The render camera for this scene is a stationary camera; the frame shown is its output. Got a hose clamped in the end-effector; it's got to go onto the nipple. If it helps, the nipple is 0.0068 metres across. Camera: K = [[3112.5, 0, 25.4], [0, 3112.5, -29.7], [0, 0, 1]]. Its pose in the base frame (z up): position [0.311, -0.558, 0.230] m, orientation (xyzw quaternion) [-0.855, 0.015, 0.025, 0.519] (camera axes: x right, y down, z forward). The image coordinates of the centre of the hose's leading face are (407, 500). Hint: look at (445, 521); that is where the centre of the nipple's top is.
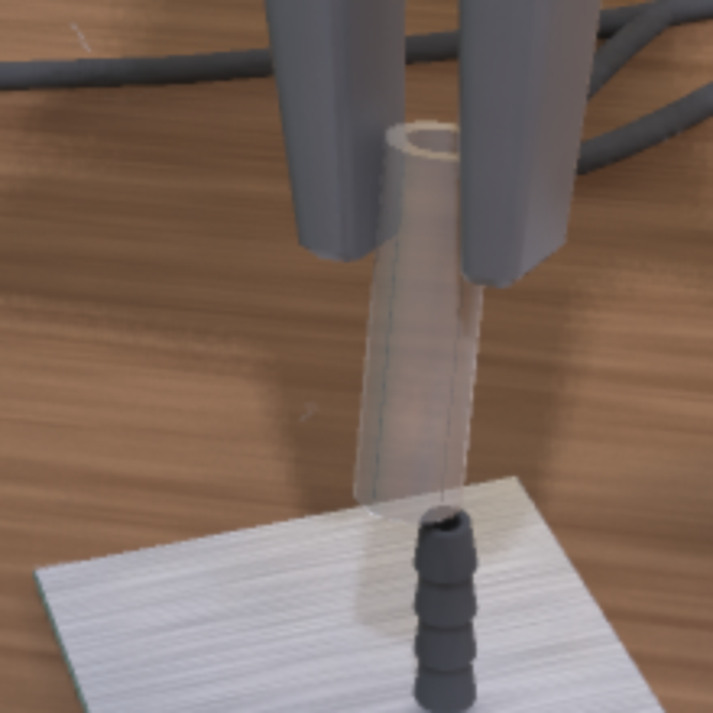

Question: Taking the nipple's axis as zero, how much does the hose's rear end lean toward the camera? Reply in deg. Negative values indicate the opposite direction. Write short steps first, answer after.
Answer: If it were straight, the hose would be seen about 53° from end-on
It's seen about 64° from end-on
Its rear end leans 64 - 53 = 11° away from the camera, so its lower end points toward the camera
Final answer: -11
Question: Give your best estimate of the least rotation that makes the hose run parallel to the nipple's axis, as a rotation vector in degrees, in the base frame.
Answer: [11, -6, 0]
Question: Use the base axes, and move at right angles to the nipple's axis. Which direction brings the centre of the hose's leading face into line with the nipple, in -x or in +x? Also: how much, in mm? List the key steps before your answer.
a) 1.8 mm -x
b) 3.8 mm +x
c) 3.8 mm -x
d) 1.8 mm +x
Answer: Move right ≈ 4.0 mm, along [0.99, -0.11, 0.00]
Move away from the camera ≈ -1.8 mm, along [0.11, 0.99, 0.00]
x: 4.0 × 0.99 + -1.8 × 0.11 = 3.8 mm
Final answer: b
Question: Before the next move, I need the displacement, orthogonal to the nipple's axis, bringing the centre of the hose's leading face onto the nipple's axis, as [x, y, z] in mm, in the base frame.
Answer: [3.8, -2.3, 0.0]
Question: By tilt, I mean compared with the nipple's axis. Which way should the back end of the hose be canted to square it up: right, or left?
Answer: It should be canted left.
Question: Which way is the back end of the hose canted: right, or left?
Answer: It's canted right.
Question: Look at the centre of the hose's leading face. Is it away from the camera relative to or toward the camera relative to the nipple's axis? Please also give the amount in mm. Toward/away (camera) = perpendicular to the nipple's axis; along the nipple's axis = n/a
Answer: 1.8 mm away
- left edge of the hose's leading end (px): (353, 494)
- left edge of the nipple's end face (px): (420, 520)
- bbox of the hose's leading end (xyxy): [353, 475, 461, 524]
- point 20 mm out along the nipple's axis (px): (446, 363)
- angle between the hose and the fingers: 5°
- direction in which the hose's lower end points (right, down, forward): [-0.05, 0.96, 0.29]
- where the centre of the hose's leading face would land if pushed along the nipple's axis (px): (407, 509)
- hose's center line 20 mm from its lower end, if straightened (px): (406, 342)
